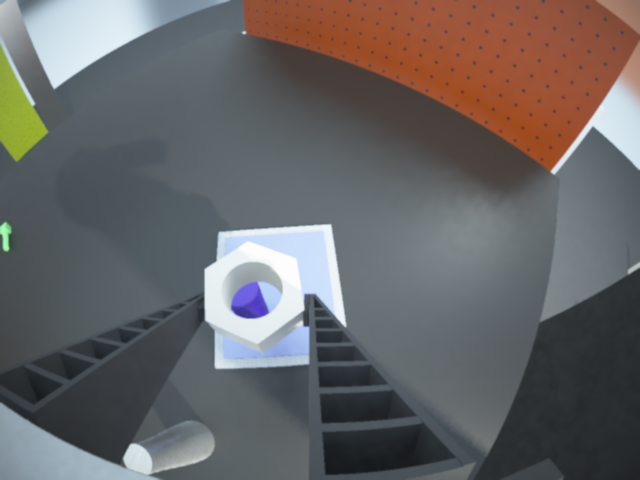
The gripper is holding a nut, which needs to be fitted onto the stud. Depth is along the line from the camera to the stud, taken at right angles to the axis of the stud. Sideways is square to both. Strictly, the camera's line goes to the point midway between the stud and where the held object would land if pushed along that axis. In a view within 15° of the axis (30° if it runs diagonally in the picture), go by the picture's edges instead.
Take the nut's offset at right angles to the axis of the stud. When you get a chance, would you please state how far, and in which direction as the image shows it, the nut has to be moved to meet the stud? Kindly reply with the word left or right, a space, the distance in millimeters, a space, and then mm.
left 4.0 mm
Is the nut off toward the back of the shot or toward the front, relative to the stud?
Toward the front
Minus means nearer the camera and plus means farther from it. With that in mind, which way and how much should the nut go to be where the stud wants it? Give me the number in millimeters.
+25.6 mm
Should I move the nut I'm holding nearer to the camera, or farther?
I should move it farther.
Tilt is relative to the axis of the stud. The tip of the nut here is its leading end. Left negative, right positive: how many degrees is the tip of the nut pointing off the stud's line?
-3°
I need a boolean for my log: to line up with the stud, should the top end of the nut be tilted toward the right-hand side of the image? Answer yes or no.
no
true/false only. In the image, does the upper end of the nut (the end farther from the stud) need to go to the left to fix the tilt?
true
